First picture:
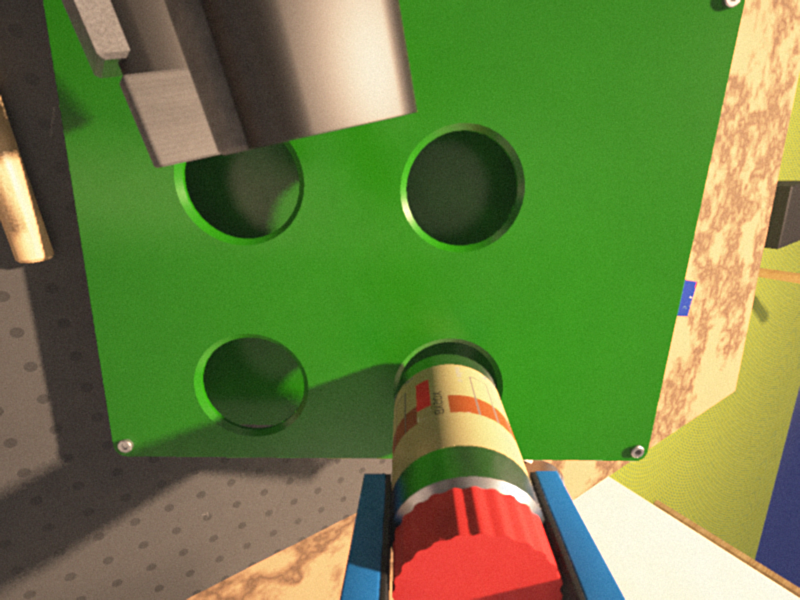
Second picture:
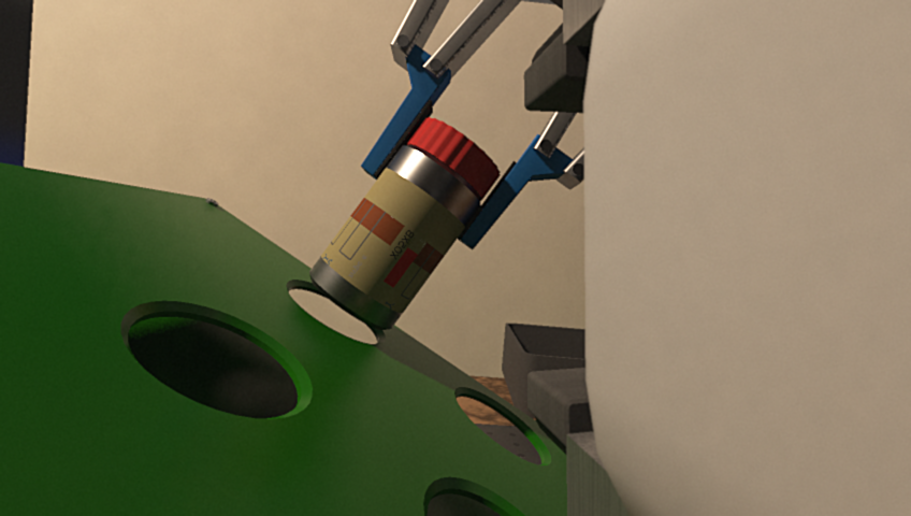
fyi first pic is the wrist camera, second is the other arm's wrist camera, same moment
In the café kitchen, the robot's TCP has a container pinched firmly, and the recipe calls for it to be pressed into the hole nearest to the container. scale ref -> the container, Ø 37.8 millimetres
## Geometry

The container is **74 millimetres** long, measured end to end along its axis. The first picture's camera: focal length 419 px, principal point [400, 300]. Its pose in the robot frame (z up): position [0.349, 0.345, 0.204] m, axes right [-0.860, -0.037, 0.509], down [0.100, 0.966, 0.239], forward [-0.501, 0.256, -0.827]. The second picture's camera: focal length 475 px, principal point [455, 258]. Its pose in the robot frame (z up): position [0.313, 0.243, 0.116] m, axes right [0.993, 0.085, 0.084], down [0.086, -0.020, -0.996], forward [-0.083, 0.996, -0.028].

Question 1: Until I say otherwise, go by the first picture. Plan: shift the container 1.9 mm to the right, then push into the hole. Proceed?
Not yet. Tilt the container's rear end 4.2° to the right and 4.8° nearer to the camera, pivoting on its leading end. Then make that move, and slide it straight in.
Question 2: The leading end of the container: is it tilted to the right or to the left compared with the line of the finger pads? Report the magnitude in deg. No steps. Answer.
0.0°
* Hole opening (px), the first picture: [448, 390]
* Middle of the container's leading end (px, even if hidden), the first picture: [444, 396]
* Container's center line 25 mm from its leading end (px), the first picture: [451, 440]
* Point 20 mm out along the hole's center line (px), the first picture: [456, 417]
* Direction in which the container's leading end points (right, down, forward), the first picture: [0.01, -0.35, 0.94]
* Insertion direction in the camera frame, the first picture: [-0.04, -0.26, 0.97]
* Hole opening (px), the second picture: [337, 310]
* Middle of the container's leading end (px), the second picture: [348, 303]
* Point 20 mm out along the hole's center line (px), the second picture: [365, 267]
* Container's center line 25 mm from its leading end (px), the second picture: [387, 250]
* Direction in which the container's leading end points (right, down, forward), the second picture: [-0.59, 0.81, -0.04]
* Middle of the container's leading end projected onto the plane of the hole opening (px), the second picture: [342, 313]
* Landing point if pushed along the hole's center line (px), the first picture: [443, 390]
